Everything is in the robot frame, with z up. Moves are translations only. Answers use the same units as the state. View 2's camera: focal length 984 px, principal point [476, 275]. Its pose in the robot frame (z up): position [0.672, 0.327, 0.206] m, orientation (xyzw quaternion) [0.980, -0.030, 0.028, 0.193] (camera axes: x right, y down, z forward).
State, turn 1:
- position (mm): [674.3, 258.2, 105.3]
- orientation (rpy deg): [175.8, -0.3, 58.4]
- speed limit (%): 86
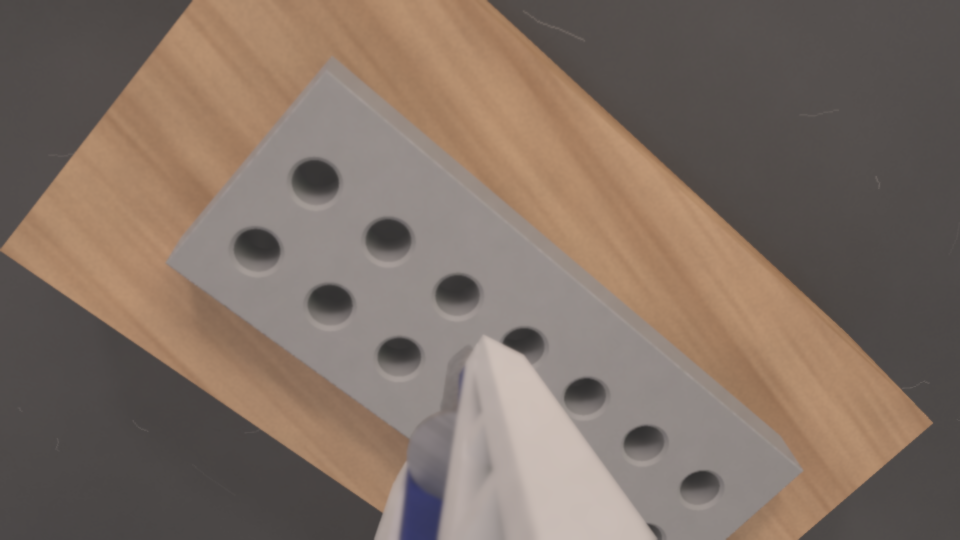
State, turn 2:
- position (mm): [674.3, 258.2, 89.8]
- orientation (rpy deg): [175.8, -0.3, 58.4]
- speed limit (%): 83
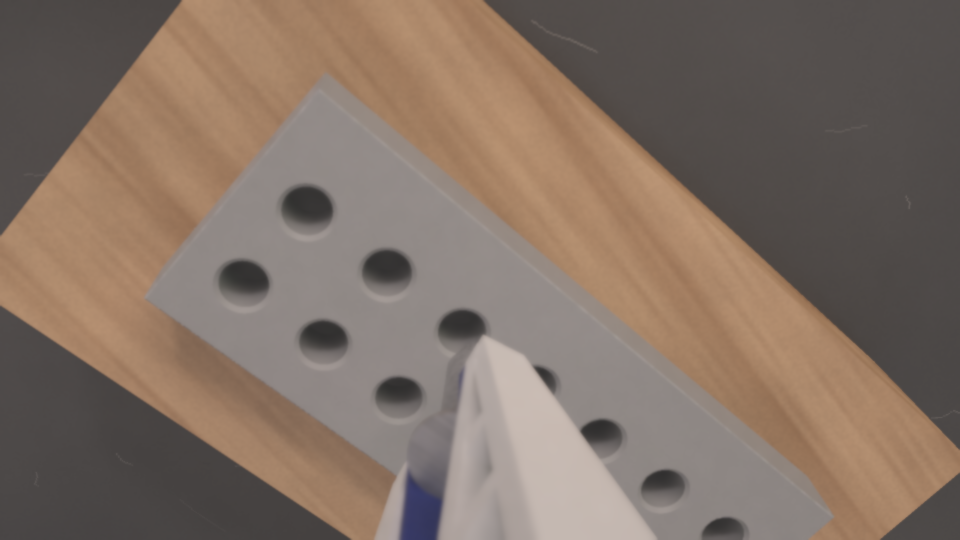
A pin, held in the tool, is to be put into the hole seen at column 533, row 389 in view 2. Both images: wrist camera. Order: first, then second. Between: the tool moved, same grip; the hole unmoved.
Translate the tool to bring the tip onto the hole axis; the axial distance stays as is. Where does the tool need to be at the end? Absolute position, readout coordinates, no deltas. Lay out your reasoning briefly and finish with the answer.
Now at [674.3, 258.2, 89.8]
Move by [10.9, -11.3, 0.0]
x: 674.3 + 10.9 = 685.2
y: 258.2 - 11.3 = 246.9
z: 89.8 + 0.0 = 89.8
So: [685.2, 246.9, 89.8]
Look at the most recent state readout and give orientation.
[175.8, -0.3, 58.4]
